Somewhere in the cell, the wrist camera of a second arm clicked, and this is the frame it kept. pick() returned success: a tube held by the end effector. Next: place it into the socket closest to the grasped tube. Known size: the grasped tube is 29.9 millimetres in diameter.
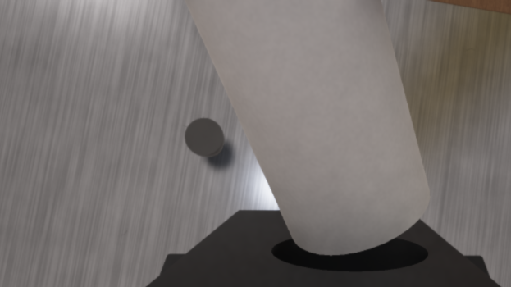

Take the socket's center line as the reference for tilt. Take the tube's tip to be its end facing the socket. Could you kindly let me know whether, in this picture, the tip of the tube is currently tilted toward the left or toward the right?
The tip is tilted toward the right.

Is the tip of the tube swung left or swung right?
It's swung right.

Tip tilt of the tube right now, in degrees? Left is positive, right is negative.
-18°

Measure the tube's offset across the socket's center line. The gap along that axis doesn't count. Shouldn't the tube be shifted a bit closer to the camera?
Yes

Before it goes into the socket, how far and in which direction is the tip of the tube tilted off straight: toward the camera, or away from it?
23° away from the camera

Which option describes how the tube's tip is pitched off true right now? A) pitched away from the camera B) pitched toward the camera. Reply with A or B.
A

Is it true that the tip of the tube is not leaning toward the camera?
Yes

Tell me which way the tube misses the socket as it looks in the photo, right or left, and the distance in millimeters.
Right, 2 millimeters

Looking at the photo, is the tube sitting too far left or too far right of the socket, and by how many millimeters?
Too far right, 2 mm
